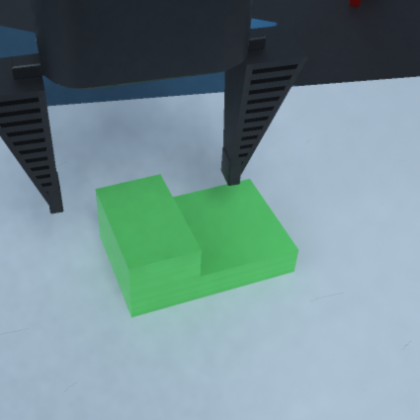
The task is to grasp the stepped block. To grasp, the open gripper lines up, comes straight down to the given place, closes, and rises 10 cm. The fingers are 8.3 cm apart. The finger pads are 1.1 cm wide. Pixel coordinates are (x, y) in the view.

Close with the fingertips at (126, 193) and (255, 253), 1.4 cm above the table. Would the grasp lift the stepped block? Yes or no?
No
